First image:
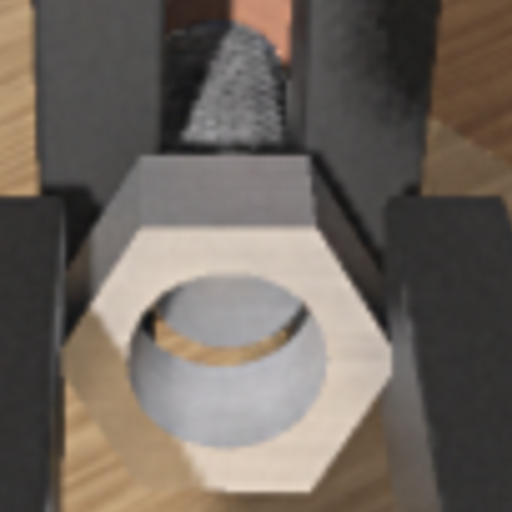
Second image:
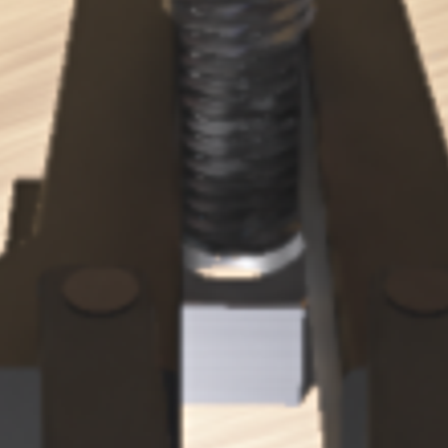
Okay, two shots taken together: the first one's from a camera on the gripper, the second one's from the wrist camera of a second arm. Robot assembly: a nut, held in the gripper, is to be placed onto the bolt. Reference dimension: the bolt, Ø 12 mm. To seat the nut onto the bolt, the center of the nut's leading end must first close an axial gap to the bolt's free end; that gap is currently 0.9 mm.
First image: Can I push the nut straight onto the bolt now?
Yes. It's lined up and straight, so slide it straight on.
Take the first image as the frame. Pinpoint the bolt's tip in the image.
(227, 276)
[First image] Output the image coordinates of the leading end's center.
(222, 282)
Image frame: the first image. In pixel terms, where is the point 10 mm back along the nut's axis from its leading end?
(227, 360)
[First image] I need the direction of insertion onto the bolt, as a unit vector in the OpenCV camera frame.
[0.01, -0.33, 0.94]
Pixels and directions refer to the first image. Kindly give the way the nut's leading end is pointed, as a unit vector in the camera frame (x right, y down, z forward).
[0.01, -0.33, 0.94]
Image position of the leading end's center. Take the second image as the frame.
(230, 222)
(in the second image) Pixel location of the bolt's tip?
(235, 213)
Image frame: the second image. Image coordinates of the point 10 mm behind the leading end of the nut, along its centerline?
(229, 317)
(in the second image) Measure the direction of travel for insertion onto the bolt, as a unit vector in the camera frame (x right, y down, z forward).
[0.00, -0.90, -0.44]
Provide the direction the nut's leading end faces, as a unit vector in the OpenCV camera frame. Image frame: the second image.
[0.00, -0.90, -0.44]
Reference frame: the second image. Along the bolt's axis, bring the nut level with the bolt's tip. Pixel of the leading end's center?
(231, 214)
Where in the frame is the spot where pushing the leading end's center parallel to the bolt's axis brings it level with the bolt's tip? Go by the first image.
(222, 276)
